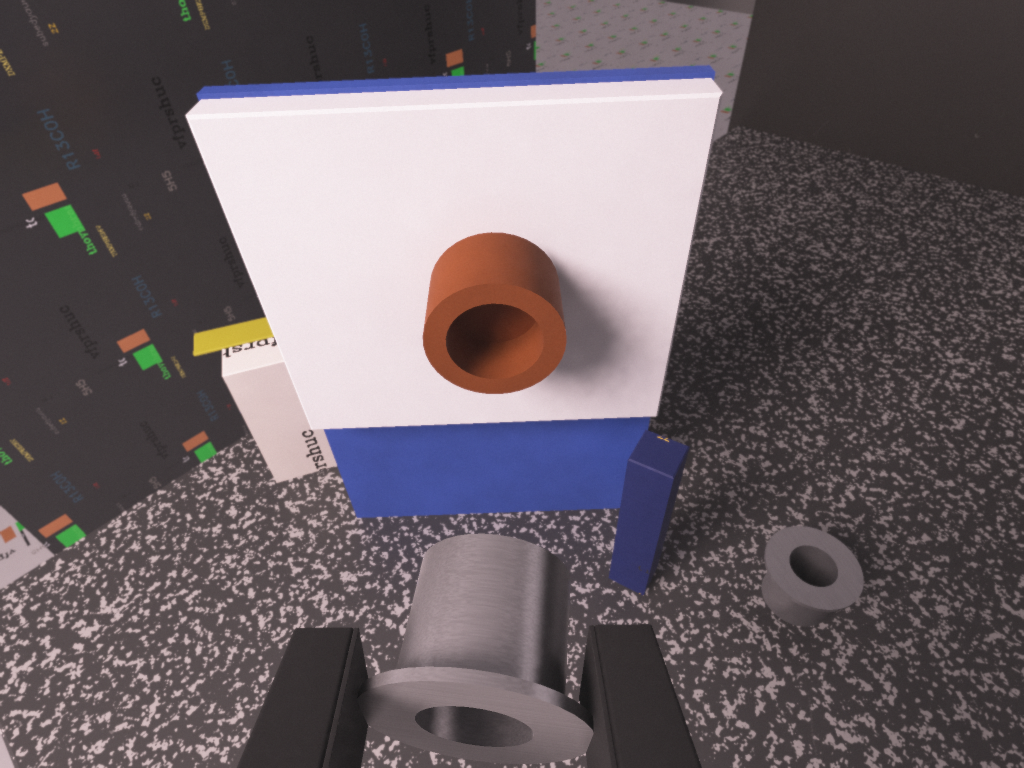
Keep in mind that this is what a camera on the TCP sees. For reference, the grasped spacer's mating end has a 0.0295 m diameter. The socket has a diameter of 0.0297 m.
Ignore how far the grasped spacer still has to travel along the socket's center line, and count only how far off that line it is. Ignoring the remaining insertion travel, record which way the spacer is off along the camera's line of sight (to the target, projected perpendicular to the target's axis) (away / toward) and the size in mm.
Toward, 7.6 mm
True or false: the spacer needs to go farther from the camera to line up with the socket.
True
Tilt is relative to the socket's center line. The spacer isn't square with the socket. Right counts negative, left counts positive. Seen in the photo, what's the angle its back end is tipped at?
8°
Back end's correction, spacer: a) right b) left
a
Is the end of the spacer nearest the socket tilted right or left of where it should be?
right
